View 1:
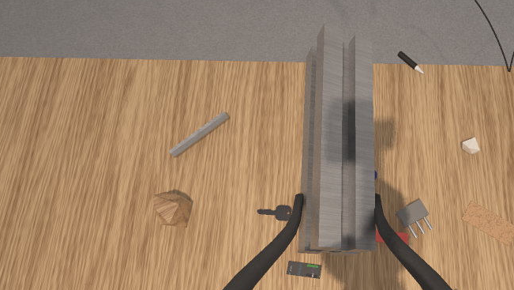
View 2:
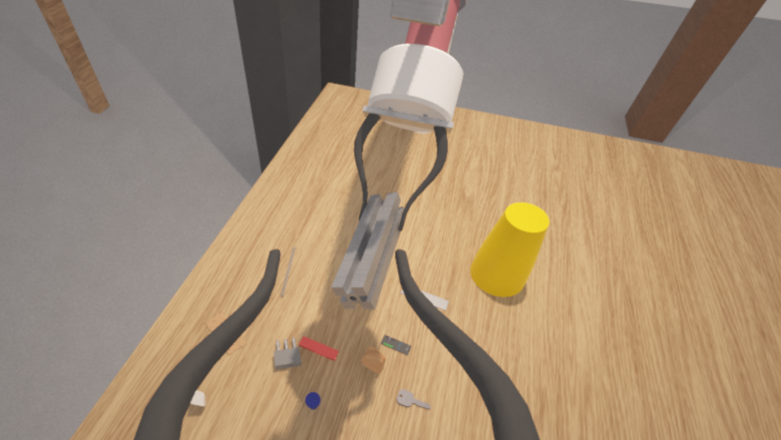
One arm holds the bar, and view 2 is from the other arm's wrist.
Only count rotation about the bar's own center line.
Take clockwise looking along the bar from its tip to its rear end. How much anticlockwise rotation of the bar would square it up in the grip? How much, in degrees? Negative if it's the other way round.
-24.8
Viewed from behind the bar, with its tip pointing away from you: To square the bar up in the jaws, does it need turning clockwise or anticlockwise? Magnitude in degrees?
24.8° anticlockwise
